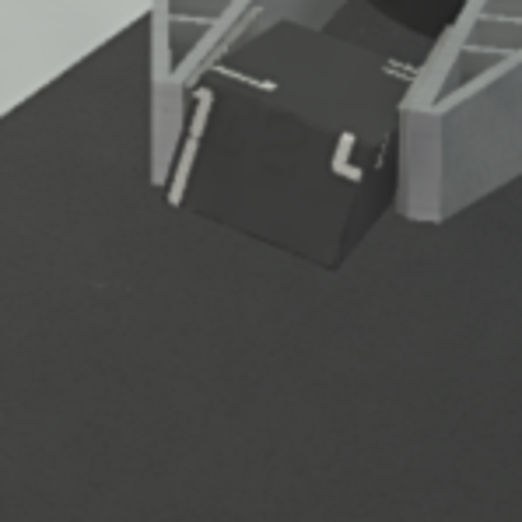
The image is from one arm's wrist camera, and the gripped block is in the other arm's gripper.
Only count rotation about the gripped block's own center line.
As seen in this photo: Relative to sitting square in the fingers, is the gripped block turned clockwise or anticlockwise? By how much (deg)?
Clockwise, 15.5 degrees
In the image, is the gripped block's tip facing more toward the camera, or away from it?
Toward
